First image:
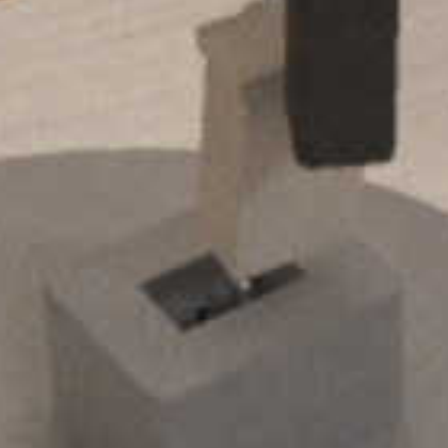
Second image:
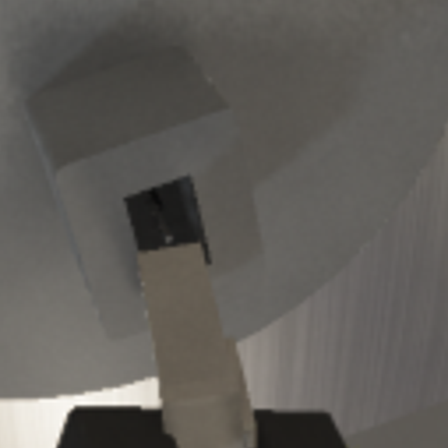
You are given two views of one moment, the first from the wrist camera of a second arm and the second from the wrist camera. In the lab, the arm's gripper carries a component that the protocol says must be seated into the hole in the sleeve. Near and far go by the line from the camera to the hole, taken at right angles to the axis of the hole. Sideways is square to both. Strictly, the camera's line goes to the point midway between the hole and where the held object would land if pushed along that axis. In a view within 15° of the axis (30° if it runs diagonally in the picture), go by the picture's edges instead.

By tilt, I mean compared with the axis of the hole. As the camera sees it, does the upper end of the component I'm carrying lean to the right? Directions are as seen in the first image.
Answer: Yes
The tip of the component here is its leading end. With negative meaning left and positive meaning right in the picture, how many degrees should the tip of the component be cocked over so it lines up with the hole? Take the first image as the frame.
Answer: 4.3°
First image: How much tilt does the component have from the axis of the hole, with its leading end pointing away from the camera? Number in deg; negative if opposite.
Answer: 8.1
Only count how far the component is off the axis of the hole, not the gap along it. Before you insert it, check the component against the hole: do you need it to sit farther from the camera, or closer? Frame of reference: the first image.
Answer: Closer
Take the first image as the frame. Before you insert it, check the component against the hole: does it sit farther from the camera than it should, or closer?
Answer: Farther
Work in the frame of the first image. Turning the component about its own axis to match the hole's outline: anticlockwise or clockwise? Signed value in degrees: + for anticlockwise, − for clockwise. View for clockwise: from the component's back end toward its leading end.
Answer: 4.5
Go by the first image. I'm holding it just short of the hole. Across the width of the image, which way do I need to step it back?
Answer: To the left.
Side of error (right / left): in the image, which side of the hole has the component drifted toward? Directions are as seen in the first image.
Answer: Right
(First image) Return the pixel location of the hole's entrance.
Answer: (222, 280)
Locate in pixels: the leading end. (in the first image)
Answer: (277, 235)
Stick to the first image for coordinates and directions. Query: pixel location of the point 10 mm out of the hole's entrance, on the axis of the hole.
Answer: (217, 181)
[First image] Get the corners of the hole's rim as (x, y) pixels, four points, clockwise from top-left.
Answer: (135, 285), (259, 230), (309, 275), (183, 332)
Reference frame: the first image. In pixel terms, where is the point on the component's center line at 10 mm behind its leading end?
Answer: (283, 146)
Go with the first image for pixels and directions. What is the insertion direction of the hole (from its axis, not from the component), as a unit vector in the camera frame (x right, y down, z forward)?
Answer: [0.00, 0.87, 0.49]
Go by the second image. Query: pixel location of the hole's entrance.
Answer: (169, 231)
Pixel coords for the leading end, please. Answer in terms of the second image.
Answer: (174, 288)
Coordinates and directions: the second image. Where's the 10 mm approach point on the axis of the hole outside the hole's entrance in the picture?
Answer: (199, 290)
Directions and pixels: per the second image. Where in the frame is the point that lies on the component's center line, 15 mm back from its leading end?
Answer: (195, 390)
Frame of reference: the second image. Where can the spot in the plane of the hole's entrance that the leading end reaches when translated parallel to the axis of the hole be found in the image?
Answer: (164, 268)
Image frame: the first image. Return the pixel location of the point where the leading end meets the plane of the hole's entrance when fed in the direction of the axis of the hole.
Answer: (278, 268)
